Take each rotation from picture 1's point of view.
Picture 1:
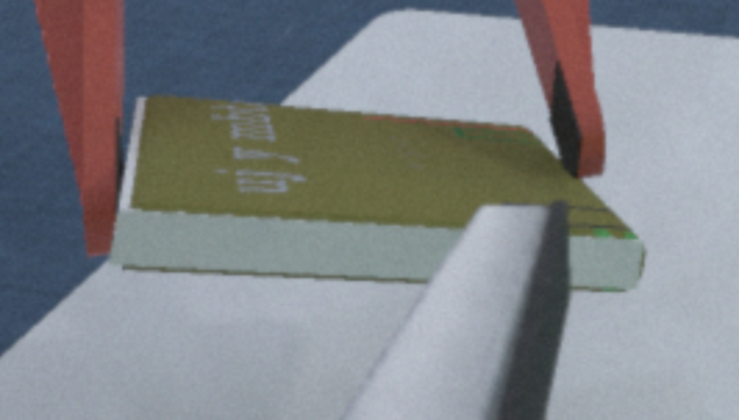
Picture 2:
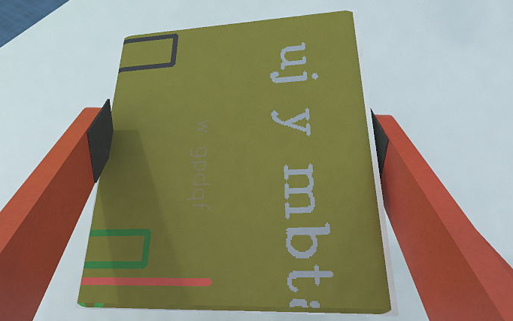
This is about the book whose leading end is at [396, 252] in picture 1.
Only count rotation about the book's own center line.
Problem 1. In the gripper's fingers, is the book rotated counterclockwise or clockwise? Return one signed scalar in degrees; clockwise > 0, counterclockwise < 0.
+13

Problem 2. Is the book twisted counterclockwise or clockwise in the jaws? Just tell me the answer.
clockwise
